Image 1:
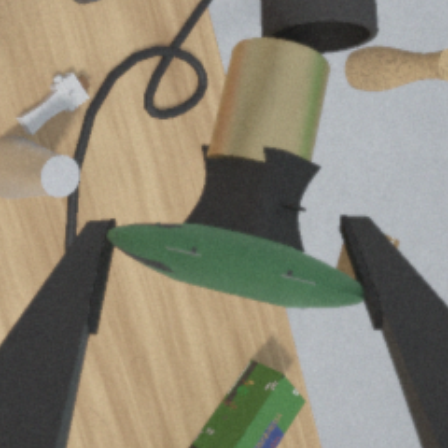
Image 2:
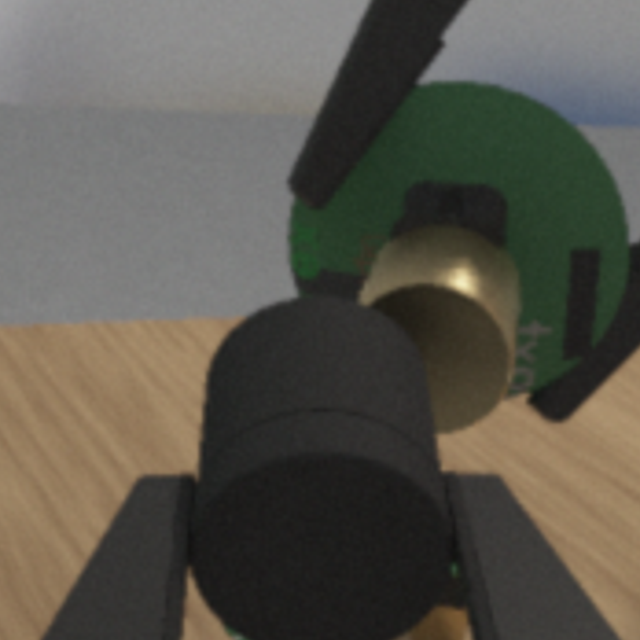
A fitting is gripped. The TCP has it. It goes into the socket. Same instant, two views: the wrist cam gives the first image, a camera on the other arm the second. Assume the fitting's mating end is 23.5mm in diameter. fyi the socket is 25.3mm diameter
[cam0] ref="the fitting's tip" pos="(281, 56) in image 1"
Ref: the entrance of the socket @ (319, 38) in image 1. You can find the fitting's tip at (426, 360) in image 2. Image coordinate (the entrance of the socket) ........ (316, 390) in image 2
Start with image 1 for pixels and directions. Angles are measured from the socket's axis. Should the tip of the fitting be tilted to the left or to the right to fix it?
The tip should be tilted to the left.
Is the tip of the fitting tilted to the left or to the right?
The tip is tilted to the right.
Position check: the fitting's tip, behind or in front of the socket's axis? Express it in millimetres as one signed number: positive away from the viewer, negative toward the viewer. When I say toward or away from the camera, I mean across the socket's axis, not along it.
-12
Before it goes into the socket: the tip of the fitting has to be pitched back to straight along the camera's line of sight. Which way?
Toward the lens
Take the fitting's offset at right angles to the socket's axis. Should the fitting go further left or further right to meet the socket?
right
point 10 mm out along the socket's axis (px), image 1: (321, 76)
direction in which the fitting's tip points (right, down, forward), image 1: [0.23, -0.94, 0.24]
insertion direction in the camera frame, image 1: [-0.02, -0.97, 0.22]
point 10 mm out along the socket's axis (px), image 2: (314, 350)
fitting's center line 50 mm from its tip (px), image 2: (455, 247)
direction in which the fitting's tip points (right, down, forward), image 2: [-0.20, 0.30, -0.93]
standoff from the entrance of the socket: 8 mm
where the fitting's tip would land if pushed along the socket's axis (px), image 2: (432, 392)
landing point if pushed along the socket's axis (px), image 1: (280, 24)
